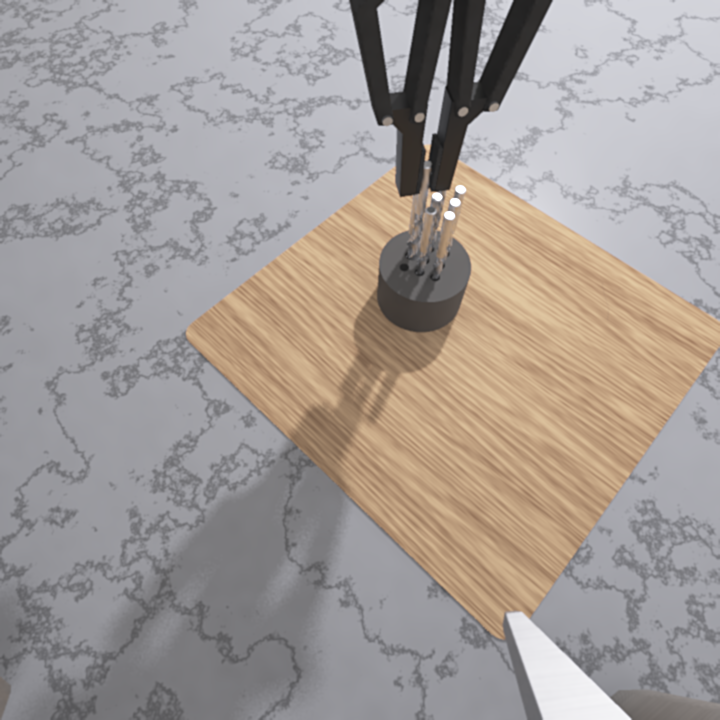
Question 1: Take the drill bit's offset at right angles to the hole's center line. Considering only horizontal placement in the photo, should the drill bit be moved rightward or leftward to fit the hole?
It should be moved leftward.
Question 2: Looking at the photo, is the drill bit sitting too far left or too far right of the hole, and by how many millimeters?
Too far right, 5 mm
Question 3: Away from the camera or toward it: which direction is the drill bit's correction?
Toward the camera.
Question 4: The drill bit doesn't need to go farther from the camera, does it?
No, it doesn't.
